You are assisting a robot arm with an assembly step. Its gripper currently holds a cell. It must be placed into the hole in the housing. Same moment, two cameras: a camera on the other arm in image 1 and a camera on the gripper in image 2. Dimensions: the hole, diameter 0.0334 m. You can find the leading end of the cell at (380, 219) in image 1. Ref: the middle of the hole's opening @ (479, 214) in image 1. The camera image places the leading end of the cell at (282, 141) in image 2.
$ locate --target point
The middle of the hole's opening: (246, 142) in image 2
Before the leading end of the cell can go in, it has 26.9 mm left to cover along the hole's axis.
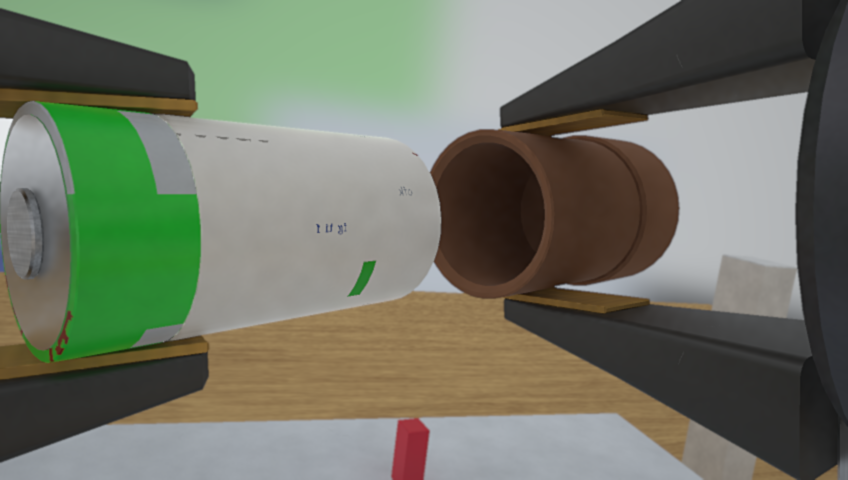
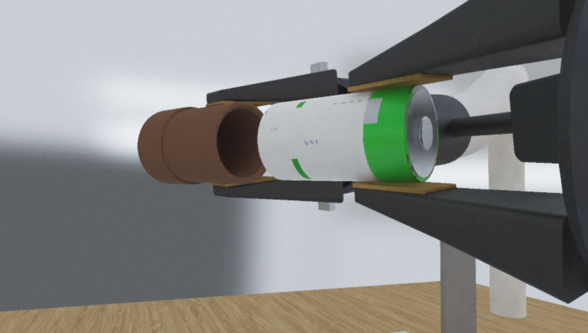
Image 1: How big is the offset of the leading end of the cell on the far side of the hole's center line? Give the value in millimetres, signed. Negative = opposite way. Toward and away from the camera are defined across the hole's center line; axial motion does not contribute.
3.9
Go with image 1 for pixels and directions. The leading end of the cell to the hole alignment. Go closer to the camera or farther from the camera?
closer
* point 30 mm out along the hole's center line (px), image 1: (381, 218)
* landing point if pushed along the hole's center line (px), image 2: (240, 143)
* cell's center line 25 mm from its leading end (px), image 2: (332, 138)
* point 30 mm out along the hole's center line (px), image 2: (294, 140)
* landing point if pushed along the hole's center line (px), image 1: (467, 216)
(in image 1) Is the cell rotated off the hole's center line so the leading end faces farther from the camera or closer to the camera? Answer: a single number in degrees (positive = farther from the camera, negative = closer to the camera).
3
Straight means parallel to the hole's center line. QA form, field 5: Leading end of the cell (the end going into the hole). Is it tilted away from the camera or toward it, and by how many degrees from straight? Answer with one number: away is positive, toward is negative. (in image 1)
3°
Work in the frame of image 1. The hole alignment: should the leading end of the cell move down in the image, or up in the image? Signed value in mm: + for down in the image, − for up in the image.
-0.2
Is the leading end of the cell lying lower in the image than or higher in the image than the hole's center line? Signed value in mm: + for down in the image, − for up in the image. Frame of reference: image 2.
0.3
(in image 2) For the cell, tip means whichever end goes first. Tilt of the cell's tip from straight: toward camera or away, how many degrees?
Toward, 3°
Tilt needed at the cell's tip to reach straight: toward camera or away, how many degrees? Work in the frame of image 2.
Away, 3°
